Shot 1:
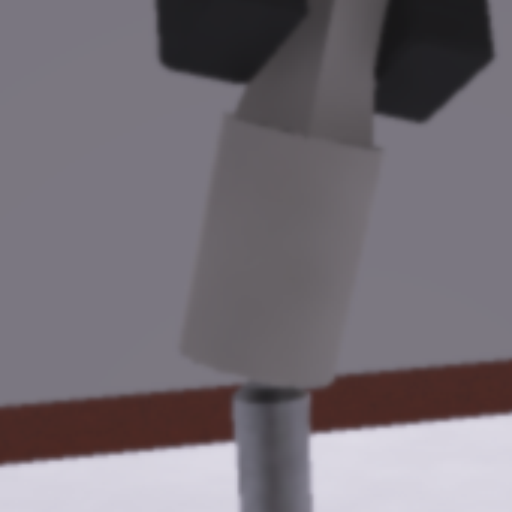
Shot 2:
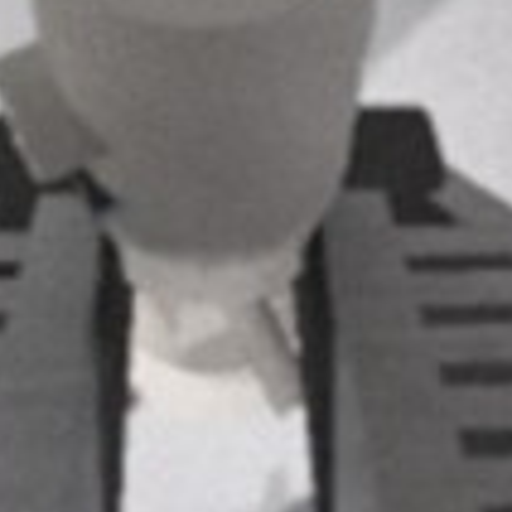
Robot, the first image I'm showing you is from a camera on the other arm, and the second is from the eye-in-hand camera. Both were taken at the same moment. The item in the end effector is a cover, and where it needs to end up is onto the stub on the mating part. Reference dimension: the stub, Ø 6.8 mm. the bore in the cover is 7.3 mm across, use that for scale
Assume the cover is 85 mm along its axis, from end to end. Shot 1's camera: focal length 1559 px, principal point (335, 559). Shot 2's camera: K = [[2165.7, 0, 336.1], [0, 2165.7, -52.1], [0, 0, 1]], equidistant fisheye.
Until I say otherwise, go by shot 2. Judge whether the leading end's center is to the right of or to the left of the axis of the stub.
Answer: Right
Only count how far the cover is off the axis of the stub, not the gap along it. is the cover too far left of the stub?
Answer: no
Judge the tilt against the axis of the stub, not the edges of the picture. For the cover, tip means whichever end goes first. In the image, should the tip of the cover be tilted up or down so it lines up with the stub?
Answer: up
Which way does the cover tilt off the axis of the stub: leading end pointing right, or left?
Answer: Right
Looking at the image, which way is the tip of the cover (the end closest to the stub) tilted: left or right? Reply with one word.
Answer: right
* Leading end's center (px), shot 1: (255, 365)
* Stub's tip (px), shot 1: (269, 383)
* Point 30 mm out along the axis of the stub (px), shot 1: (251, 32)
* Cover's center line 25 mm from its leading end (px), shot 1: (314, 79)
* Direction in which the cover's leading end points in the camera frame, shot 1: [-0.22, 0.93, 0.30]
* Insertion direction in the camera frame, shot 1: [0.04, 0.95, 0.31]
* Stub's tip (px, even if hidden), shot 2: (185, 332)
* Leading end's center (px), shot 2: (212, 324)
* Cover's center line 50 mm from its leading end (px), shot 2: (207, 131)
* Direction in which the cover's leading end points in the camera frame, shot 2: [-0.05, 0.35, 0.93]
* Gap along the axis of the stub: 1.9 mm
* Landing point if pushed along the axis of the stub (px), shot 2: (206, 326)
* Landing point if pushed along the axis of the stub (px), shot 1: (256, 386)
